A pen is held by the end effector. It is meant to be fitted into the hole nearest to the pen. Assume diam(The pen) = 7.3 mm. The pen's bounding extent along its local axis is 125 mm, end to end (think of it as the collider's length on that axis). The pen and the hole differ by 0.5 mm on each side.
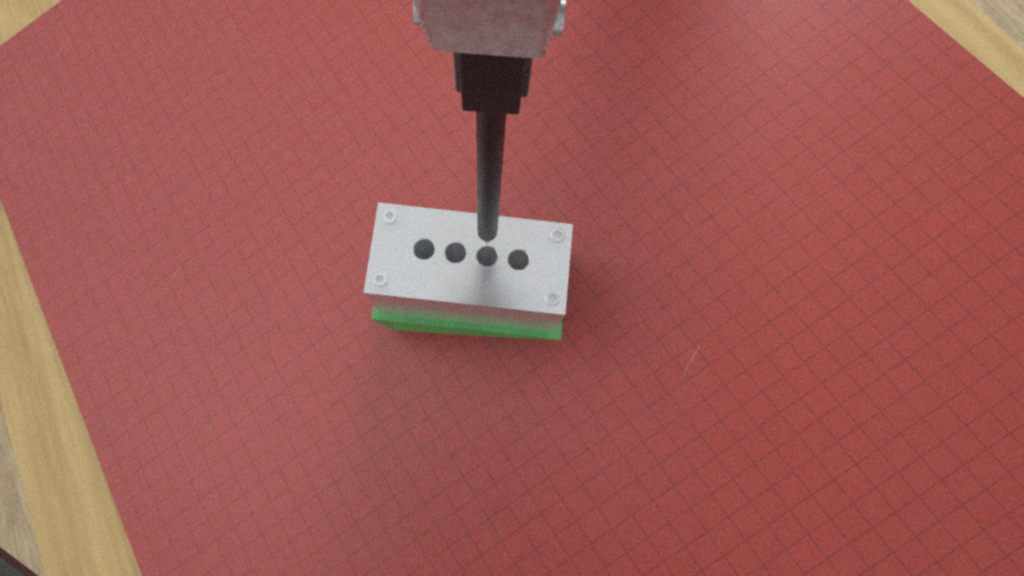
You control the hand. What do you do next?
Shift the pen 2.8 mm to the near side. Then guide it straight in.
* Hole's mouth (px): [487, 256]
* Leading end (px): [487, 243]
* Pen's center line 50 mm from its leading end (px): [488, 188]
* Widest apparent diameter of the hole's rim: 21 px
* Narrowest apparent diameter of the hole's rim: 20 px
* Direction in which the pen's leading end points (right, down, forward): [-0.05, 0.26, 0.96]
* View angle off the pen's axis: 19.2°
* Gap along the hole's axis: 7.2 mm
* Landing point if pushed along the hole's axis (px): [486, 249]
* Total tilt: 1.5°
